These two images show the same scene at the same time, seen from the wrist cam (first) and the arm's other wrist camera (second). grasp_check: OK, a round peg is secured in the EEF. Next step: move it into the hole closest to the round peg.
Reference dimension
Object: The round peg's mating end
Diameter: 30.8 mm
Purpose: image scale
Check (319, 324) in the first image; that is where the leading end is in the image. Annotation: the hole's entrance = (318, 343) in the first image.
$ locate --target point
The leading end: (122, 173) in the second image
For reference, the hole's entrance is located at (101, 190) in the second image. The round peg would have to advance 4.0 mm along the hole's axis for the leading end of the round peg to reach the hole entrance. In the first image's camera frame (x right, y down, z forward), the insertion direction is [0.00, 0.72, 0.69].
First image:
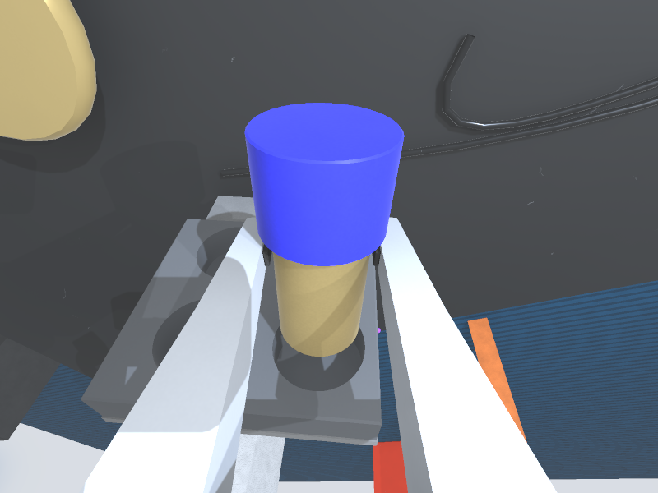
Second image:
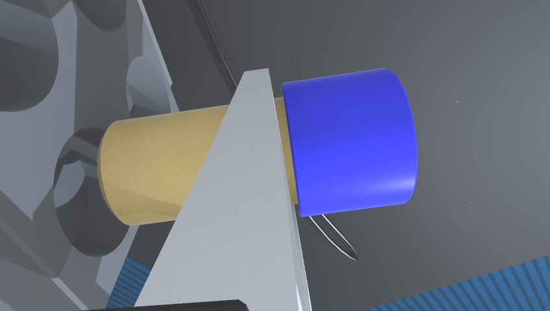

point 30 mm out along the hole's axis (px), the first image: (317, 297)
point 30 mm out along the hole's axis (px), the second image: (204, 180)
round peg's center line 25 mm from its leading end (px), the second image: (206, 161)
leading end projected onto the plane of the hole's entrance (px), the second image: (109, 175)
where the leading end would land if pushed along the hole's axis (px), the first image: (319, 329)
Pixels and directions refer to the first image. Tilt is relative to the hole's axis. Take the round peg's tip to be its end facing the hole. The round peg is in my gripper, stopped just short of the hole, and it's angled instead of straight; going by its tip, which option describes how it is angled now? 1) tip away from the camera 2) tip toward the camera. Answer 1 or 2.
2
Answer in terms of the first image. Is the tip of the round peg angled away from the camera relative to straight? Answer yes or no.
no
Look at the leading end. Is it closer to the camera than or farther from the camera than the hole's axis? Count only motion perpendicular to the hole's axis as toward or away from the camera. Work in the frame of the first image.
farther
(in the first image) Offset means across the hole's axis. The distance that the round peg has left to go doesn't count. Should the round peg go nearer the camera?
Yes
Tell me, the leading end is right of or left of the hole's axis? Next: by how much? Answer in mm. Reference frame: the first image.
0.5 mm right
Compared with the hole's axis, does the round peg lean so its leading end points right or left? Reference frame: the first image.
left
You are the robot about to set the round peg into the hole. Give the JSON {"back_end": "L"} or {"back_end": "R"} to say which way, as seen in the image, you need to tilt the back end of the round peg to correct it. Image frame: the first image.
{"back_end": "L"}
